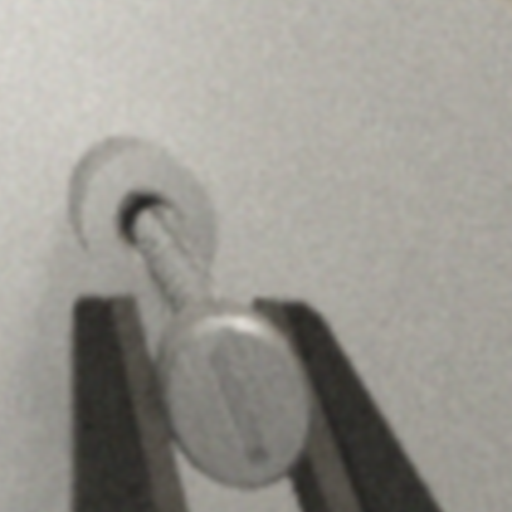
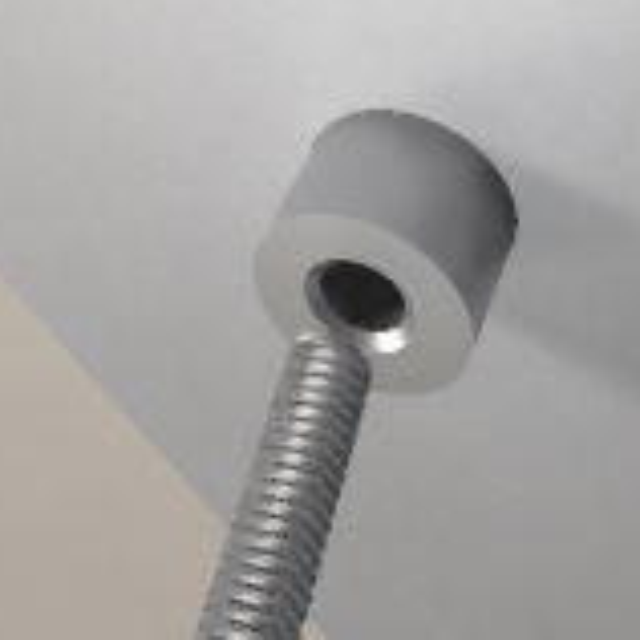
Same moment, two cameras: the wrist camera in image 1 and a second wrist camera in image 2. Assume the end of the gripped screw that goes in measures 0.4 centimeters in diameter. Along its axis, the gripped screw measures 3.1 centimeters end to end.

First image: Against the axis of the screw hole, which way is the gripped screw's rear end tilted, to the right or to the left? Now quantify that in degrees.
4° left

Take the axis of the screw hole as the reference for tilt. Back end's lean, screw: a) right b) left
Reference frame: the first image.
b

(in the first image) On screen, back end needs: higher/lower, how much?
Higher, 4°

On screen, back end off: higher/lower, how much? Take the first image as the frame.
Lower, 4°
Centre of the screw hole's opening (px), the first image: (149, 225)
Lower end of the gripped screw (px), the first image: (159, 234)
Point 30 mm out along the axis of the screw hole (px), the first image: (251, 333)
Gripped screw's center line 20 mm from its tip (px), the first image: (202, 328)
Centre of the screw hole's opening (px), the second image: (359, 305)
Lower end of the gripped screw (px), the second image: (331, 359)
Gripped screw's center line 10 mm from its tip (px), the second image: (281, 524)
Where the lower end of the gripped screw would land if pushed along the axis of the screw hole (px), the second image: (357, 304)
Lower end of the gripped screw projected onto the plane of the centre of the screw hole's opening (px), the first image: (149, 223)
